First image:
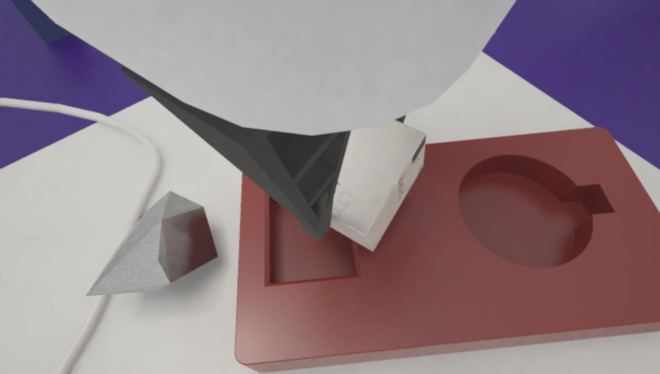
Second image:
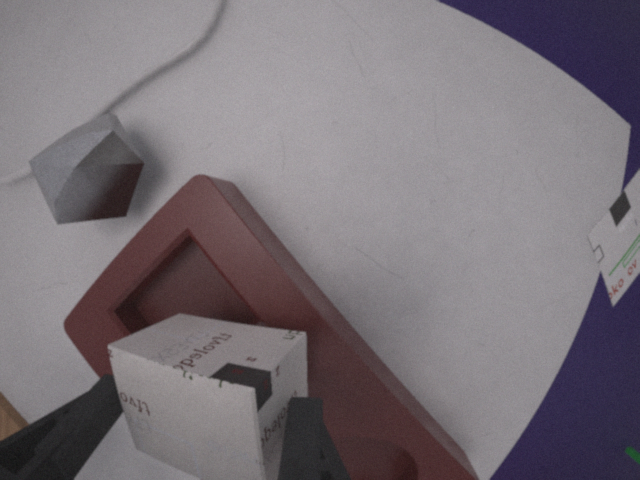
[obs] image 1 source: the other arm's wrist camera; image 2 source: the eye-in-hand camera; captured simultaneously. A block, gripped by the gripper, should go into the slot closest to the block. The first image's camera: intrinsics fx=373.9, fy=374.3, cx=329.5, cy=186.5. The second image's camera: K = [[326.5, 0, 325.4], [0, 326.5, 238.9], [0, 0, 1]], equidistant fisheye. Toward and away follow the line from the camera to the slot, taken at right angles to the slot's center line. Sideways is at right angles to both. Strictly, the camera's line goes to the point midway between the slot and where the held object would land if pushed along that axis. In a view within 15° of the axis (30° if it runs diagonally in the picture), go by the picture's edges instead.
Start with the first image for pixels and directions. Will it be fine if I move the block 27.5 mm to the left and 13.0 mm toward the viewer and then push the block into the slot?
No. Tilt the block's rear end 9.2 degrees to the right and 12.0 degrees away from the viewer, pivoting on its leading end. Twist it 39.0 degrees anticlockwise, as seen from its rear end. Then make that move, and guide it straight in.
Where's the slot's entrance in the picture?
[309, 227]
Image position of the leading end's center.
[364, 189]
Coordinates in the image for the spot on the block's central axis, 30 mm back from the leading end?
[356, 166]
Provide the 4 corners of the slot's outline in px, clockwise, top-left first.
[268, 188], [344, 181], [356, 273], [268, 282]
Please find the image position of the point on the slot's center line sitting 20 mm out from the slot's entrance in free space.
[305, 208]
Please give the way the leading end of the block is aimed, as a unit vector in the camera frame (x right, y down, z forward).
[0.19, 0.32, 0.93]
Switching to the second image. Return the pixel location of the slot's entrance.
[177, 318]
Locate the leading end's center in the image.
[241, 373]
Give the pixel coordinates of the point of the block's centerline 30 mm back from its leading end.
[189, 420]
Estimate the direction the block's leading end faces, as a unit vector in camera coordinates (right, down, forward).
[0.26, -0.09, 0.96]
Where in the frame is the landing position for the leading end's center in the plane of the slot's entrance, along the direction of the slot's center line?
[248, 359]
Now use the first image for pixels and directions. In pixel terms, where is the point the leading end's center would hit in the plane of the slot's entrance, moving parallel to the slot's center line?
[363, 201]
